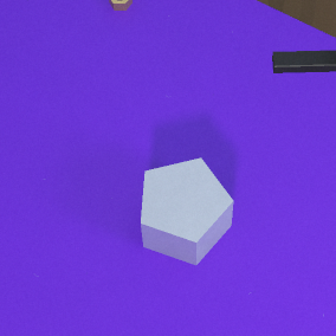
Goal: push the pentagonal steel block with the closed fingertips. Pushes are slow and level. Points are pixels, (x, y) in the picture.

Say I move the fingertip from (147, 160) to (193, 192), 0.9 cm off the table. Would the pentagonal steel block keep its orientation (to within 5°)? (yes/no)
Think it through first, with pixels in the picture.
In the picture, it goes mostly right.
The center of mass is at (183, 211). Projected to the push's height, it's at (183, 218).
The push's line passes above the center of mass.
Pushing right, above the center of mass, turns it clockwise.
Answer: no
